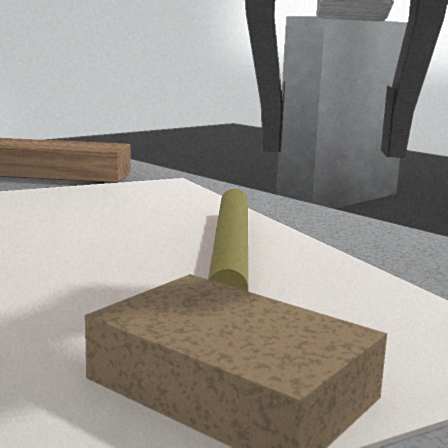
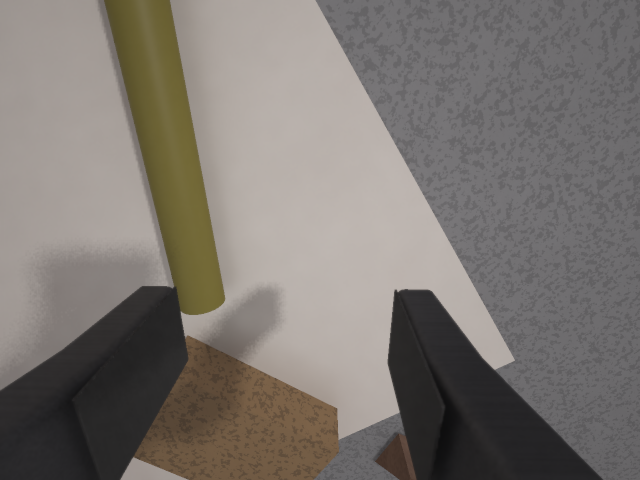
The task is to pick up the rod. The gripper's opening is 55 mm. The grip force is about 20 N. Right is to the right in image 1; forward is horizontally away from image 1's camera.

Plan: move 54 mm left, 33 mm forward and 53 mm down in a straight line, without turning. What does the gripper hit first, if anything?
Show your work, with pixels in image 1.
Path of the gripper's tip: (332, 151) to (229, 226)
Height above the table: 81 mm to 27 mm
Nothing is in the way.
Answer: Nothing
